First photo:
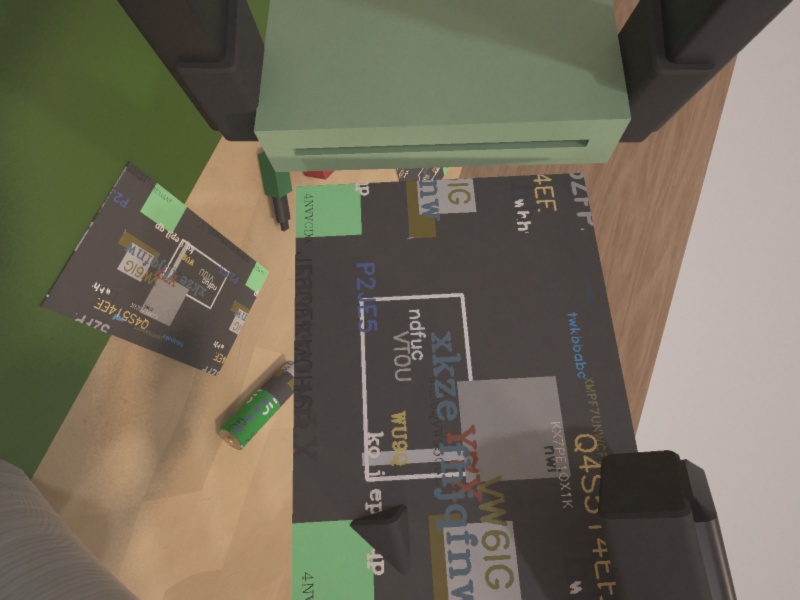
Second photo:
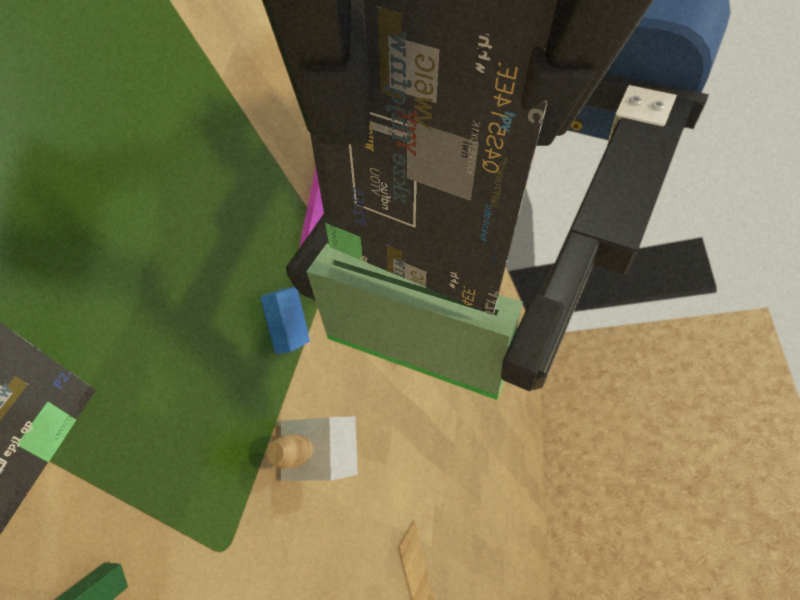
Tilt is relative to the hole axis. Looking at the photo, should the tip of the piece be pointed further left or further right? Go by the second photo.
It should be pointed further right.

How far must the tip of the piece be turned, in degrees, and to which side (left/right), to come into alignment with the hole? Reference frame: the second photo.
3 degrees, right

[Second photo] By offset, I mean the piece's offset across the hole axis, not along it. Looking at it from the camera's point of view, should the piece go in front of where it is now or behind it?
behind

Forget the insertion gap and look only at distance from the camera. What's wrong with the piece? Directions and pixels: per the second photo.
Too close to the camera.

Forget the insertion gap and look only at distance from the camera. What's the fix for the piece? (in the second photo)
Move it away from the camera.

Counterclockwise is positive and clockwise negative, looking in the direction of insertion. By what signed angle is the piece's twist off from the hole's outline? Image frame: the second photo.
-4°

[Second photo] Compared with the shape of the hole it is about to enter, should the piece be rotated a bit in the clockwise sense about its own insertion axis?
No

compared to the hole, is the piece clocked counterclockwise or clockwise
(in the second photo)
clockwise

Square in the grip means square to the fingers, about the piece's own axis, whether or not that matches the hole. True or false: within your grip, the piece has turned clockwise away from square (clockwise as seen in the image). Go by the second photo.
True

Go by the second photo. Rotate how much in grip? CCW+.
+28°

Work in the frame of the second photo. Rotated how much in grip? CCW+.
-28°

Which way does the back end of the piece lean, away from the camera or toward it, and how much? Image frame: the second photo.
Toward the camera, 2 degrees.

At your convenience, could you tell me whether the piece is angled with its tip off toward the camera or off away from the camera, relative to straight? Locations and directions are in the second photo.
Away

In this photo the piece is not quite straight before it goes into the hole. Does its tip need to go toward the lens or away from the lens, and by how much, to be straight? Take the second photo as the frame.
Toward the lens, 2°
